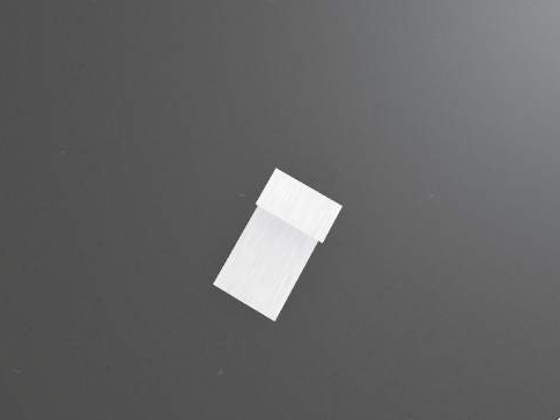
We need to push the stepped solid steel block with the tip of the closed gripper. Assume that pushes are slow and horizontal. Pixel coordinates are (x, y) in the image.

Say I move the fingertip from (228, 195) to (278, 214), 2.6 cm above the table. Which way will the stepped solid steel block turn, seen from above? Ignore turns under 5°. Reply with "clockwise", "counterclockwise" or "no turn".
clockwise
